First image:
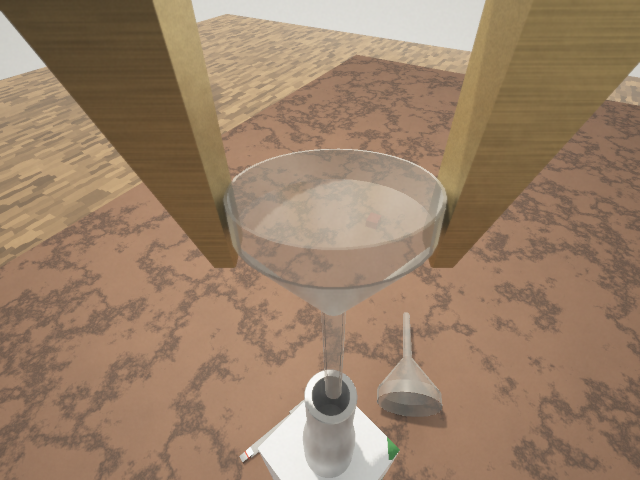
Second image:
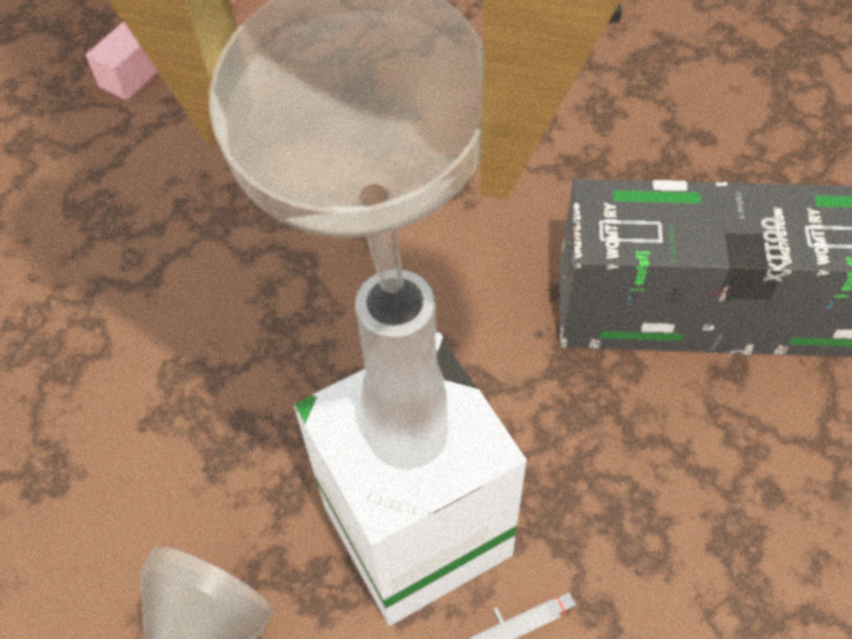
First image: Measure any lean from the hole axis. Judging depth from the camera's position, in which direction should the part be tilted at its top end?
Toward the camera's position
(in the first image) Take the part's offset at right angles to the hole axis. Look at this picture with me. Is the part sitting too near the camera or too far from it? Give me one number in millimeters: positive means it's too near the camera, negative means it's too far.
+1.2 mm
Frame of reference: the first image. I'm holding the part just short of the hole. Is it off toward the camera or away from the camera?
It's off toward the camera.
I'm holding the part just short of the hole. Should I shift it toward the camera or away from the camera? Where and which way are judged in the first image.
I should shift it away from the camera.
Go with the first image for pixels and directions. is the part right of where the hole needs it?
yes
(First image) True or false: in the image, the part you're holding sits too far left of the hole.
False
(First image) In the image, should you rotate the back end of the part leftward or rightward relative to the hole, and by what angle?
Rightward, 2°
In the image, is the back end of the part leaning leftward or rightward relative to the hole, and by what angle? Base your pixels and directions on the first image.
Leftward, 2°
